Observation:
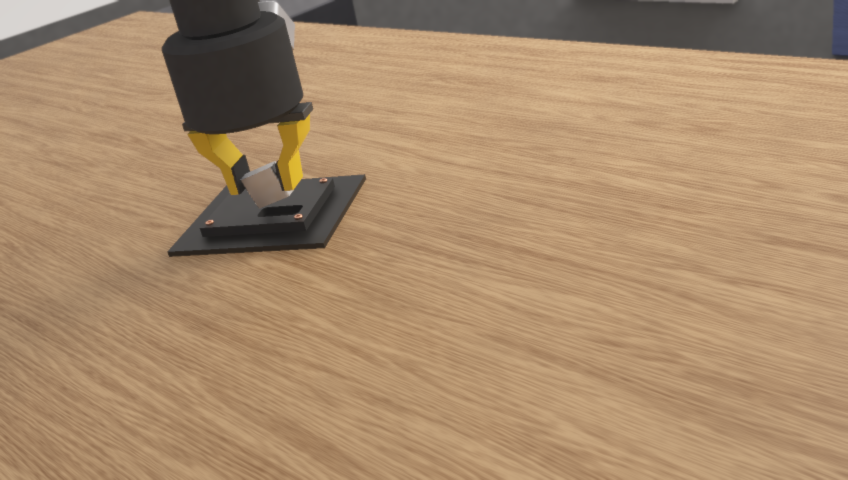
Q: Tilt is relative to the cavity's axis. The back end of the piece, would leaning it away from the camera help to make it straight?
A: No

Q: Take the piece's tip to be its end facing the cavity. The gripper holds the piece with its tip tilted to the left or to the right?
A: The tip is tilted to the right.

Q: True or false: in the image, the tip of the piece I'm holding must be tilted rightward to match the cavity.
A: False
